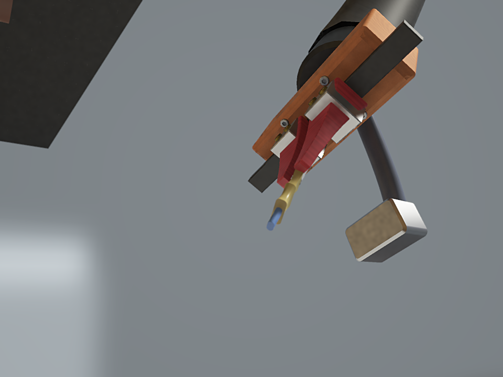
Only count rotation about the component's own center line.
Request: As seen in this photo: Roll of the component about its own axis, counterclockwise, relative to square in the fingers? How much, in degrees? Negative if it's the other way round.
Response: 24
